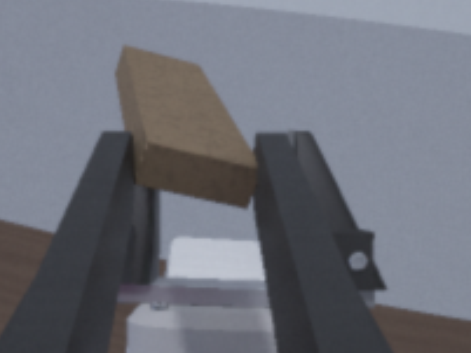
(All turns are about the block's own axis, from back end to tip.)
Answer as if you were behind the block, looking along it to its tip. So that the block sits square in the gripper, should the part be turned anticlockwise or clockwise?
Anticlockwise
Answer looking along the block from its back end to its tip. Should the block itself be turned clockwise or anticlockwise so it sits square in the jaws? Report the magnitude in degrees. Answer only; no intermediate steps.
17 degrees anticlockwise
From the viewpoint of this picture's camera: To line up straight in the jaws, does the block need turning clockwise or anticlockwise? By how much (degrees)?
17 degrees anticlockwise
